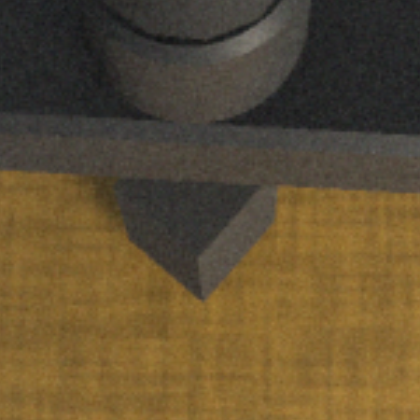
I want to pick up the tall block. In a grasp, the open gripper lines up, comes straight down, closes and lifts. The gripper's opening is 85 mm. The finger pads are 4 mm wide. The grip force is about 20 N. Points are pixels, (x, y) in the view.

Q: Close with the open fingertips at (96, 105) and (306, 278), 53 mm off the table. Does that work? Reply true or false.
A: true
